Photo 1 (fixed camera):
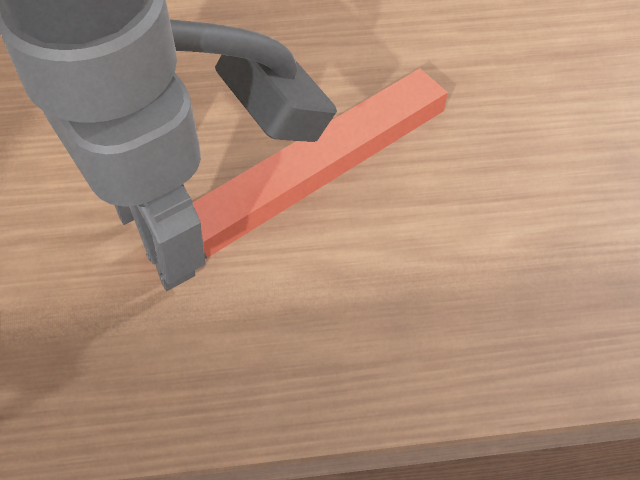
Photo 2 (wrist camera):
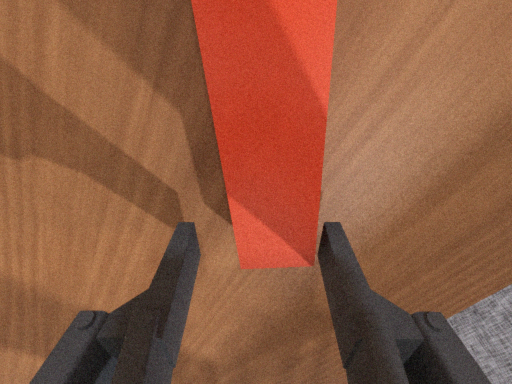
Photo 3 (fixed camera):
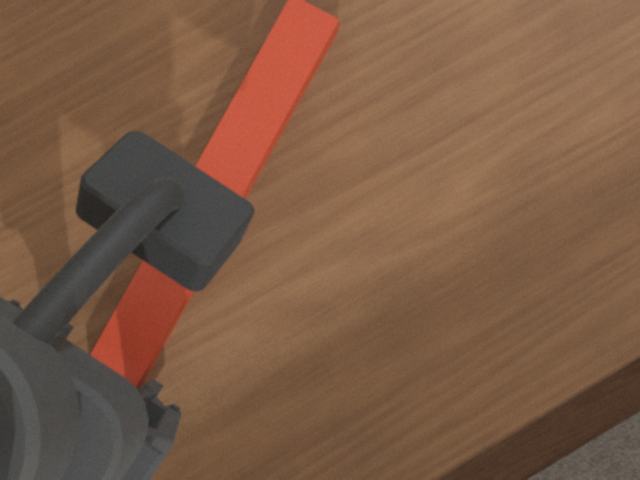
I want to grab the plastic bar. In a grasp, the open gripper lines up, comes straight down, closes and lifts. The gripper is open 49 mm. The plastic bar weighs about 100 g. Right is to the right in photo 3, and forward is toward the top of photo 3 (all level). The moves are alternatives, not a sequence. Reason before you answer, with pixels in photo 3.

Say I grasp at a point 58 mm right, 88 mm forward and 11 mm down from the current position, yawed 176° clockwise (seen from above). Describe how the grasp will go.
Open fingertips: (181, 177) and (261, 221)
Their height above the table: -3 mm
Way in: a finger hits the table at (171, 192).
Answer: A finger hits the table on the way in.

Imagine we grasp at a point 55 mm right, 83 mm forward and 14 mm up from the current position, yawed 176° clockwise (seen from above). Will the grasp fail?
Open fingertips: (164, 181) and (250, 227)
Their height above the table: 22 mm
Way in: clear.
Between the pads: nothing. They close 4 mm short of it.
Answer: Yes

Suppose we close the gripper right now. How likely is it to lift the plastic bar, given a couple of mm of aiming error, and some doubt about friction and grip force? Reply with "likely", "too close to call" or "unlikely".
Open fingertips: (63, 343) and (143, 395)
Their height above the table: 8 mm
Way in: clear.
The fingers overlap it by 10 mm from their tips.
Width at the pads: 27 mm
Once gripped, the pads press on it head-on.
Weight: about 100 g
Center of mass: (213, 196), 105 mm horizontally from the middle of where it's gripped
The pads can hold that.
Answer: likely

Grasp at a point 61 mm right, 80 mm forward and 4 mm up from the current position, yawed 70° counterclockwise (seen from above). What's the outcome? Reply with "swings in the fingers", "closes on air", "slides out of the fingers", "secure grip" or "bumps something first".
Open fingertips: (184, 240) and (261, 183)
Their height above the table: 12 mm
Way in: a finger hits the plastic bar at (185, 262).
Answer: bumps something first

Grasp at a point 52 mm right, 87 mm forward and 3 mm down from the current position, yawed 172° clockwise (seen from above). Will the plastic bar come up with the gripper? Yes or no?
Open fingertips: (163, 180) and (248, 219)
Their height above the table: 5 mm
Way in: clear.
The fingers overlap it by 13 mm from their tips.
Width at the pads: 28 mm
Once gripped, the pads press on it head-on.
Weight: about 100 g
Center of mass: (213, 196), 3 mm horizontally from the middle of where it's gripped
The pads can hold that.
Answer: Yes

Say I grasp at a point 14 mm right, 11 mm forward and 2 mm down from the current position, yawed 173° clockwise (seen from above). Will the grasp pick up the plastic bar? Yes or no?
Open fingertips: (89, 326) and (174, 368)
Their height above the table: 6 mm
Way in: clear.
The fingers overlap it by 12 mm from their tips.
Width at the pads: 28 mm
Once gripped, the pads press on it head-on.
Weight: about 100 g
Center of mass: (213, 196), 89 mm horizontally from the middle of where it's gripped
The pads can hold that.
Answer: Yes

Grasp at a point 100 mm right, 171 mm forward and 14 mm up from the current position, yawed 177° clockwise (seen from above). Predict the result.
Open fingertips: (257, 7) and (341, 55)
Their height above the table: 22 mm
Way in: clear.
Between the pads: nothing. They close 4 mm short of it.
Answer: The fingers miss it, and close on air.

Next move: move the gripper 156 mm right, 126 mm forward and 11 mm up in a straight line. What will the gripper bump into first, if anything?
Path of the gripper's tip: (103, 369) to (409, 121)
Height above the table: 8 mm to 19 mm
After 43 mm, a finger hits the plastic bar at (135, 274).
Answer: The plastic bar
